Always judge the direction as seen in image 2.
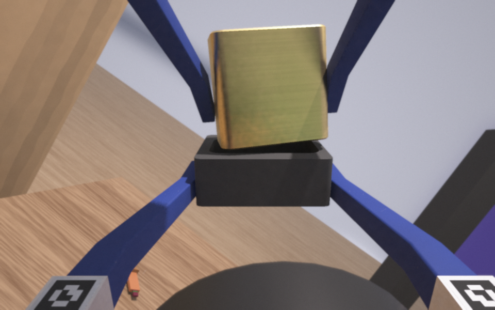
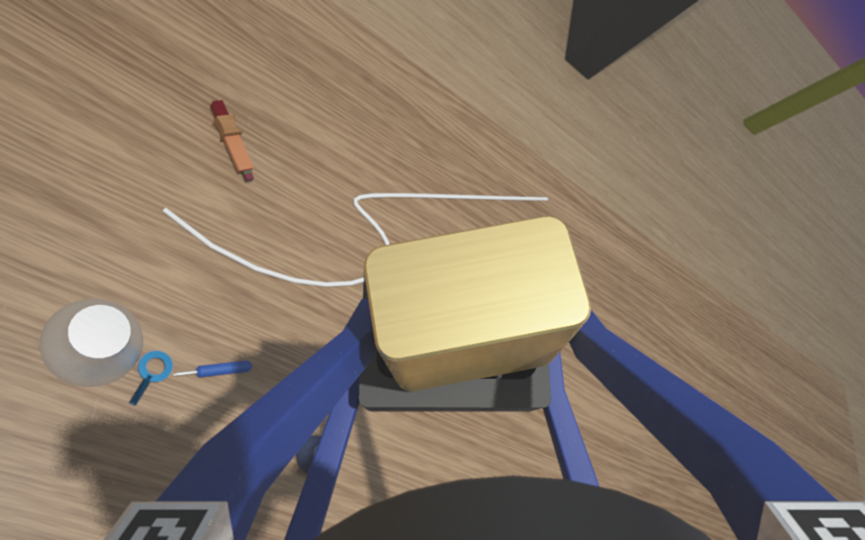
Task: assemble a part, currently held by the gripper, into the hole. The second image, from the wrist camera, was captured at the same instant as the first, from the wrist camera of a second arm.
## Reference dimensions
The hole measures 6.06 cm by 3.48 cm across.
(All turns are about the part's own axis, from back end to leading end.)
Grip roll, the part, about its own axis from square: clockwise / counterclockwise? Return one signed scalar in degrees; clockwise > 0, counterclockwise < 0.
-11
